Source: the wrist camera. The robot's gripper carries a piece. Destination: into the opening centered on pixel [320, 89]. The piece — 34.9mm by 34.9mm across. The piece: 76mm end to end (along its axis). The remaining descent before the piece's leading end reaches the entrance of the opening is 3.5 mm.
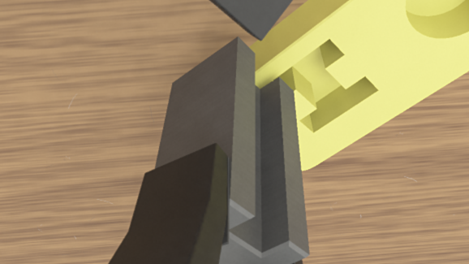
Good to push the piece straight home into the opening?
No. Swing the piece's back end 3° to the right and 2° nearer to the camera, pivoting on its tip. Turn it 2° anticlockwise, as seen from its back end. Shift the piece 36 mm to the right and 10 mm further from the camera. Then slide it straight in.

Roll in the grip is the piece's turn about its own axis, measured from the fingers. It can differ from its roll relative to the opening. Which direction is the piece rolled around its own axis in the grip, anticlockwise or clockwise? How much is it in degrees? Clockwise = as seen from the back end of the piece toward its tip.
Anticlockwise, 12°
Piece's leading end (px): (233, 85)
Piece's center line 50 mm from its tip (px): (228, 183)
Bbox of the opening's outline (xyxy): [264, 44, 376, 128]
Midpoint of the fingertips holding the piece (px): (228, 211)
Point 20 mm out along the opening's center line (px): (328, 120)
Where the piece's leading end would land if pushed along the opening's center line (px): (233, 80)
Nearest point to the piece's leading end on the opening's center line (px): (322, 94)
